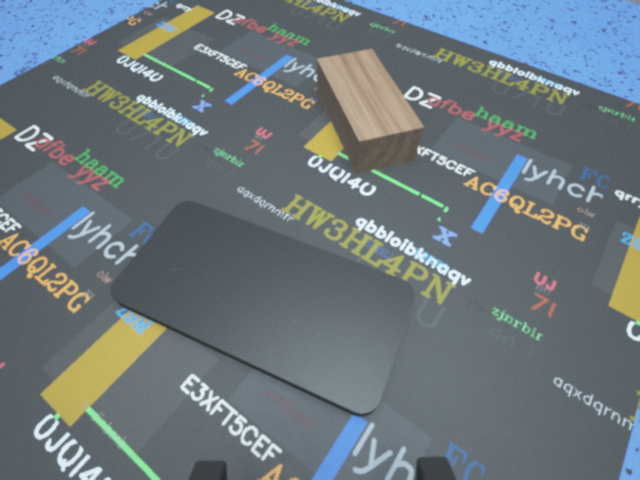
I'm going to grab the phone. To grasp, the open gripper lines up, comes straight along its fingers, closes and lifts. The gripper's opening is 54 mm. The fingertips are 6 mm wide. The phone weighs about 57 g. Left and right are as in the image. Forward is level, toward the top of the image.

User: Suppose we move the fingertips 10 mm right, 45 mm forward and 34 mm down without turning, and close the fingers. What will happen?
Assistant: The fingers miss it, and close on air.

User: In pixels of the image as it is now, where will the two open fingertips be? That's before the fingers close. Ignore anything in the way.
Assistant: [281, 351] and [408, 349]

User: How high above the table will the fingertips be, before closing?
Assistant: 12 mm

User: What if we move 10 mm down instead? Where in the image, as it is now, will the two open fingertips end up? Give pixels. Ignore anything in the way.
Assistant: [234, 473] and [408, 470]

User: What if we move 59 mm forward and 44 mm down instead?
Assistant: [263, 329] and [379, 327]

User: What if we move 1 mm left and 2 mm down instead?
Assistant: [225, 472] and [410, 469]

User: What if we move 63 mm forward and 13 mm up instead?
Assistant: [243, 260] and [398, 258]
